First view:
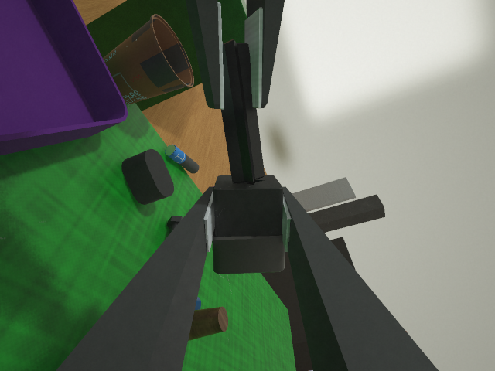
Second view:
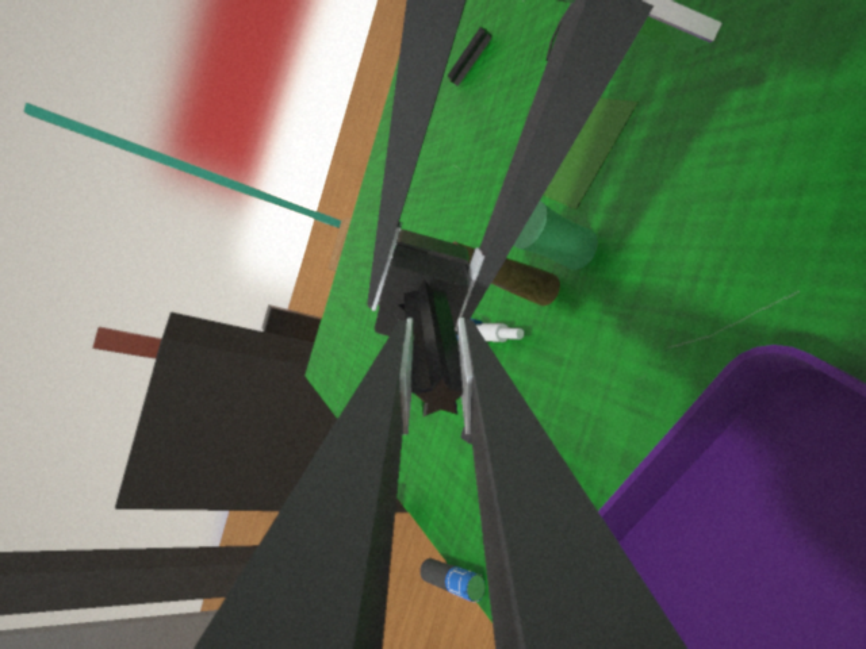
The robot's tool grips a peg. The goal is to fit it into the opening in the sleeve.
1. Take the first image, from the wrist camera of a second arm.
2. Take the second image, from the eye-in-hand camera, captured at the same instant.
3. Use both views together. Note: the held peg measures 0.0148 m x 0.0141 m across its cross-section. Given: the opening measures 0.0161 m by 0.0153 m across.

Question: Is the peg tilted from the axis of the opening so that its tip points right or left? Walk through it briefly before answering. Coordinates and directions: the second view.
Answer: Tip at (424,297)
50 mm back along its center line: (439,389)
If it were straight, that would be at (415,383)
The difference has a component of 24.6 px right
At about 3.9 px/mm, that's 24.6 / 3.9 = 6.3 mm
Its tail end leans asin(6.3 / 50) = 7° that way, so its tip points left
Answer: Left

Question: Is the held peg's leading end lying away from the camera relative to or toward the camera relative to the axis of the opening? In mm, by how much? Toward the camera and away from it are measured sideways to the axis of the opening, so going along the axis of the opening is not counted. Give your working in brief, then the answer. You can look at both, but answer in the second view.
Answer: The second view: tip at (424,297), opening at (419,310)
The first view: tip at (247,179), opening at (247,180)
Let g be the gap along the axis, d the offset away from the second view's camera, and s the offset to the right in the second view
s ≈ 1.2 mm
In the second view it looks -4.8 mm out along the axis: 0.47 g + 0.88 d - 0.01 s = -4.8
In the first view it looks 0.5 mm out along the axis: 0.97 g + 0.22 d - 0.05 s = 0.5
Solving: g = 2.1 mm, d = -6.5 mm
Answer: Toward, 6.5 mm

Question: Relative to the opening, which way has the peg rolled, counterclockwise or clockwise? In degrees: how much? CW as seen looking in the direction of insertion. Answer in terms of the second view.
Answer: Clockwise, 3 degrees

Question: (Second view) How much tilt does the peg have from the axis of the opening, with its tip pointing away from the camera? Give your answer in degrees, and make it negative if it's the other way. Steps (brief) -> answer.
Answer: Tip at (424,297)
50 mm back along its center line: (439,389)
If it were straight, that would be at (415,383)
The difference has a component of 4.3 px away from the camera
At about 3.12 px/mm, that's 4.3 / 3.12 = 1.4 mm
Its tail end leans asin(1.4 / 50) = 2° that way, so its tip points toward the camera
Answer: -2

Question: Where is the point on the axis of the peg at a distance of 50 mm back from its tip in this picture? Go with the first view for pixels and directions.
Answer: (229,56)

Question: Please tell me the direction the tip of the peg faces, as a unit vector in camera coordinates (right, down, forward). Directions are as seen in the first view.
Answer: [0.14, 0.96, 0.24]

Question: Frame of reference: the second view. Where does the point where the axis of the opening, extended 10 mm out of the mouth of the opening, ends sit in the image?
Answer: (418,323)

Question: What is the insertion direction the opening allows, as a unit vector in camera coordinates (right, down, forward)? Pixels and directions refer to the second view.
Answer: [0.03, -0.49, 0.87]

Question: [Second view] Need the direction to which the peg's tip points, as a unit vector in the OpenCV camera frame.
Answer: [-0.09, -0.53, 0.85]

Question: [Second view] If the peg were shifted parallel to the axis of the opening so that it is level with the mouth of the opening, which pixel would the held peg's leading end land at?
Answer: (424,295)

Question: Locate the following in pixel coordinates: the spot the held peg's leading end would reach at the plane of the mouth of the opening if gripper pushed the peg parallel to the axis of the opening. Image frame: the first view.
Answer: (247,184)

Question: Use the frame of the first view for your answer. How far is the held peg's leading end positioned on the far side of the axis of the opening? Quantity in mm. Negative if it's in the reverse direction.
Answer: -6.6

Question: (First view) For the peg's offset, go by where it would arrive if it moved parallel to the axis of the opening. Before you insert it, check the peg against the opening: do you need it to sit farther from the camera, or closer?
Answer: Farther
